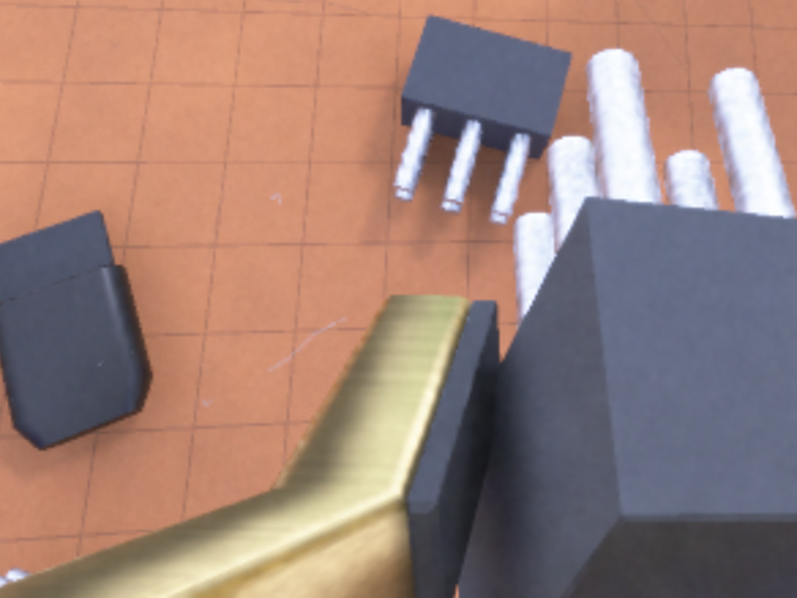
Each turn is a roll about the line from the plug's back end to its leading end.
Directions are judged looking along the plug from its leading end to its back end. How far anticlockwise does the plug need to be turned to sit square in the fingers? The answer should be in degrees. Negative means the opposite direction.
-22
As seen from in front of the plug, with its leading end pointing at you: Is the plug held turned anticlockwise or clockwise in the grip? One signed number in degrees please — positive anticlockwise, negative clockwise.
22
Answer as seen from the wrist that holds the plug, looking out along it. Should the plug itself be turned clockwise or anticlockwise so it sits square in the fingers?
anticlockwise
